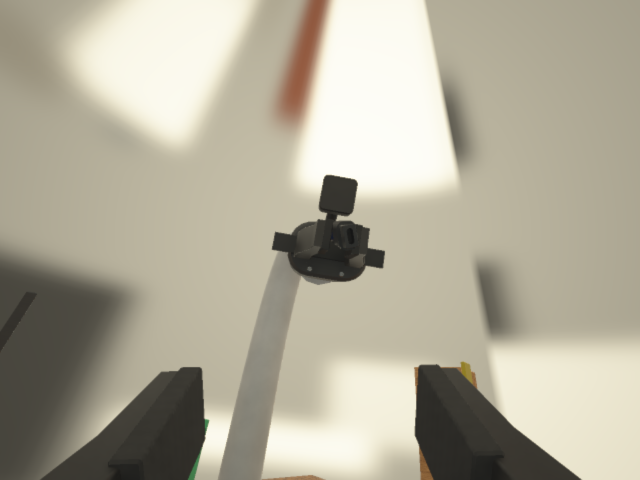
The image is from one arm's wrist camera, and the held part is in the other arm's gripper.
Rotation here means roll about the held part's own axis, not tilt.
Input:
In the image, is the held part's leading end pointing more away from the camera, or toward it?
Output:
toward
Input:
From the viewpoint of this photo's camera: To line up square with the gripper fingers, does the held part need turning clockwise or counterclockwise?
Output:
clockwise
